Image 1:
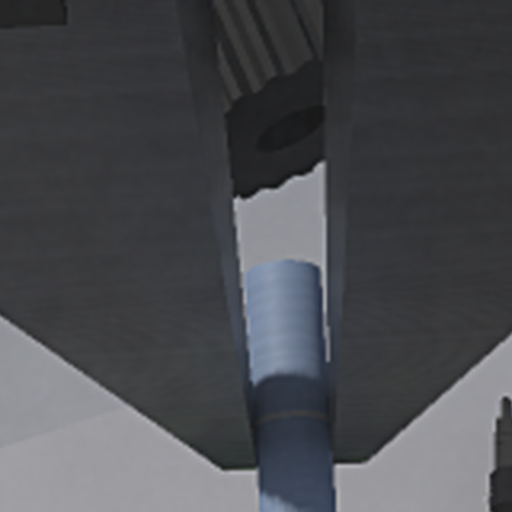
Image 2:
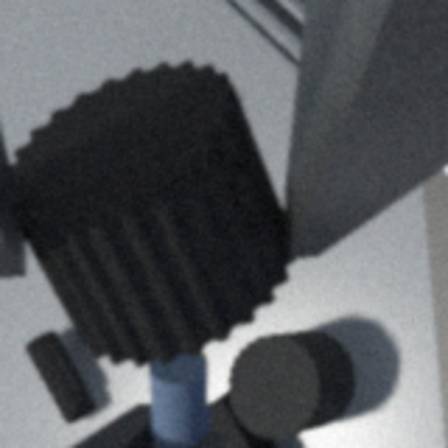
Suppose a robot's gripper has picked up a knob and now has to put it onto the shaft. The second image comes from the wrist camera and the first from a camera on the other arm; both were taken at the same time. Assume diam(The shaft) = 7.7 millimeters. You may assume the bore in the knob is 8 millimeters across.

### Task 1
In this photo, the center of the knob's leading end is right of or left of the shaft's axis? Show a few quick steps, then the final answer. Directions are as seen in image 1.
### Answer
Leading end at [291, 129], shaft at [283, 275]
Gap along the axis ≈ 14.0 mm
Pushed straight on, it lands at [300, 272]
Its miss has a component of 17.8 px right
Scale that way ≈ 10.04 px/mm
Offset = 17.8 / 10.04 = 1.8 mm
So: right

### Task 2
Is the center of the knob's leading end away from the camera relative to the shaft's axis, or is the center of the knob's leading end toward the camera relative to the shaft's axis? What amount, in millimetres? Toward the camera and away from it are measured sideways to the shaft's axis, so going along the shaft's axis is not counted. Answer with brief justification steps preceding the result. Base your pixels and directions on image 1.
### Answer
Image 1: leading end at [291, 129], shaft at [283, 275]
Image 2: leading end at [185, 285], shaft at [178, 363]
Let g be the gap along the axis, d the offset away from image 1's camera, and s the offset to the right in image 1
s ≈ 1.8 mm
In image 1 it looks 13.3 mm out along the axis: 0.94 g - 0.35 d = 13.3
In image 2 it looks 9.0 mm out along the axis: 0.7 g + 0.6 d - 0.38 s = 9.0
Solving: g = 14.1 mm, d = -0.3 mm
So: toward, 0.3 mm

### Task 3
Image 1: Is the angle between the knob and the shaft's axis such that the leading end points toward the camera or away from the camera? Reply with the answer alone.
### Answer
away

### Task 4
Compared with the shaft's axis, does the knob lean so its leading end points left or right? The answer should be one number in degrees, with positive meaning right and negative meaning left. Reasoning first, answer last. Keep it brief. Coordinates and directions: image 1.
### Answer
Leading end at [291, 129]
10 mm back along its center line: [249, 33]
If it were straight, that would be at [285, 27]
The difference has a component of 35.7 px left
At about 10.12 px/mm, that's 35.7 / 10.12 = 3.5 mm
Its rear end leans asin(3.5 / 10) = 20° that way, so its leading end points right
So: 20
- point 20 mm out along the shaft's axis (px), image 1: [270, 71]
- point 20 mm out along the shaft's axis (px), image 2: [171, 240]
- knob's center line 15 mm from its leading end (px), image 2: [135, 181]
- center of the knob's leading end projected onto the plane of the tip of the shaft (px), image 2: [188, 369]
